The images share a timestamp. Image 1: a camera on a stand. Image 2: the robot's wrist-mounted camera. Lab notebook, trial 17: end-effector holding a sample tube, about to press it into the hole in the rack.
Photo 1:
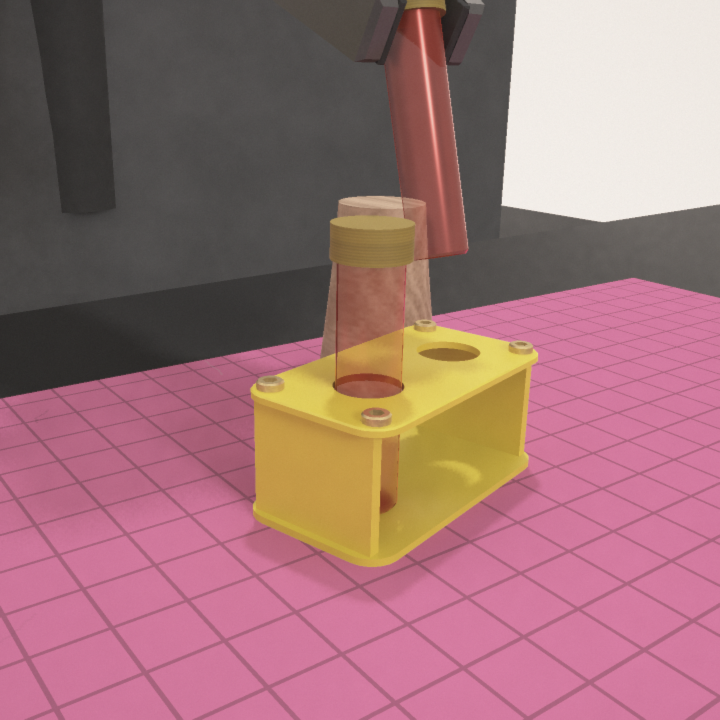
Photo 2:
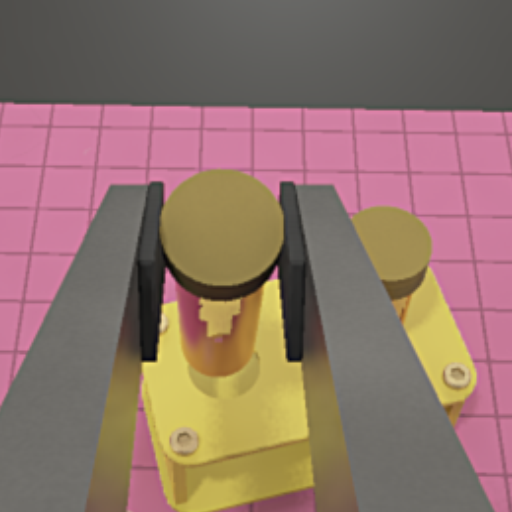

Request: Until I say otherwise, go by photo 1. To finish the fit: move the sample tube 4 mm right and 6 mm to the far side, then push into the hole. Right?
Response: No. That move goes the wrong way. Swing the sample tube's back end 10 degrees right and 10 degrees to the near side, pivoting on its leading end. Move the sample tube 4 mm right and 6 mm to the near side. Then push it straight in.
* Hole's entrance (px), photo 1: (448, 351)
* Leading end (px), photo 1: (439, 256)
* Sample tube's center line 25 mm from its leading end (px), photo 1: (427, 162)
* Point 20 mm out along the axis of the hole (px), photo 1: (452, 278)
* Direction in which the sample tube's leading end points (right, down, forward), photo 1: [0.14, 0.98, 0.13]
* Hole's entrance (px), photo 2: (223, 365)
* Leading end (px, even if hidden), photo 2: (217, 341)
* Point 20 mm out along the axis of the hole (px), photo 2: (224, 323)
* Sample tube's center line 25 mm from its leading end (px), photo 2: (219, 308)
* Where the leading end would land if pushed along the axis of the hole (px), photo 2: (217, 392)
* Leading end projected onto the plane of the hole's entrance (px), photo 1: (434, 343)

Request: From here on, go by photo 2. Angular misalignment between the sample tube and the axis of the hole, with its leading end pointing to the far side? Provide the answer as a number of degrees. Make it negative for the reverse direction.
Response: 14

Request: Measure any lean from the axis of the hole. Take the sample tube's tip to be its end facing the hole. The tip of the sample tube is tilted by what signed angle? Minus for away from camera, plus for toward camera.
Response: -14°

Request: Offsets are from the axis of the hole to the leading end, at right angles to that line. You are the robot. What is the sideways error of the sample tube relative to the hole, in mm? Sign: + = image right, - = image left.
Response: -1 mm

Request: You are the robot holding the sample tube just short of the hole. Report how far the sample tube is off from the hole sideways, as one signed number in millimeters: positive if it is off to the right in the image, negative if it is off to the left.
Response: -1 mm
